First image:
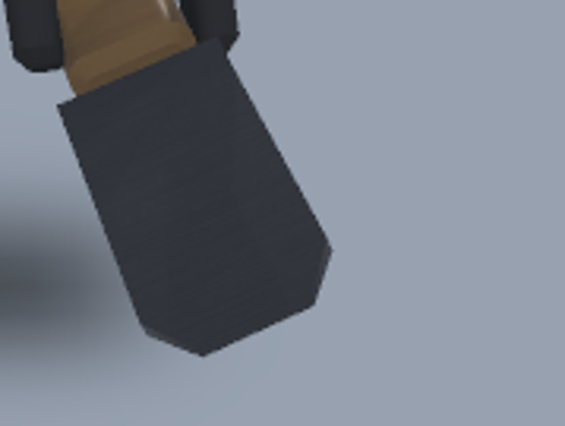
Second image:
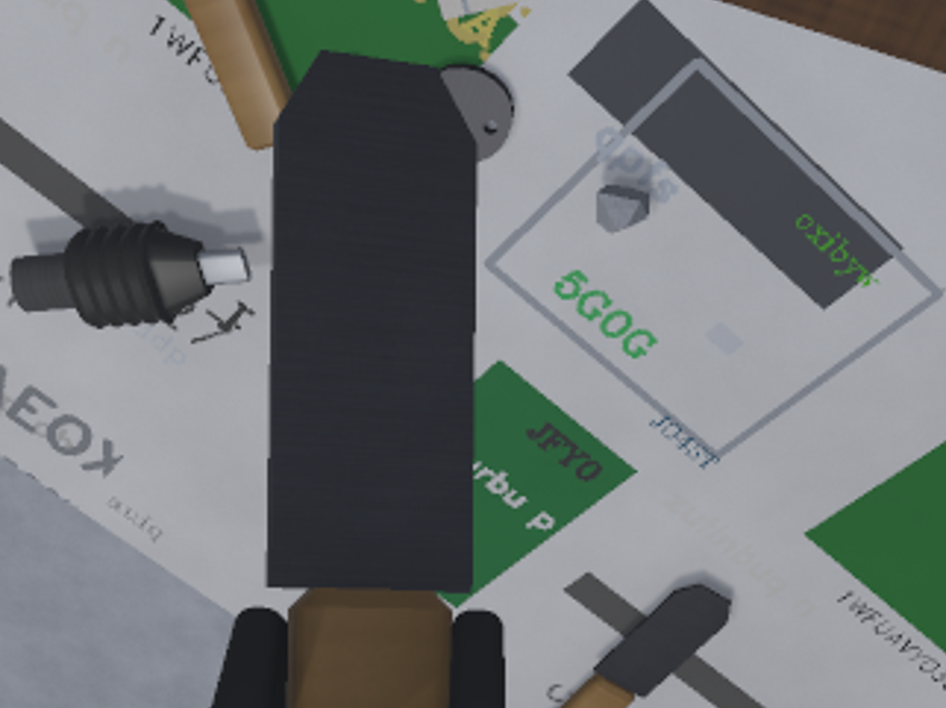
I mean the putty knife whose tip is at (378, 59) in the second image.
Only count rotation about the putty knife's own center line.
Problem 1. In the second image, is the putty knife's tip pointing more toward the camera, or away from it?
away
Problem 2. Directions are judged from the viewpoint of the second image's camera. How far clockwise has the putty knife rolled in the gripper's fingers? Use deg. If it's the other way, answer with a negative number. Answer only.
22
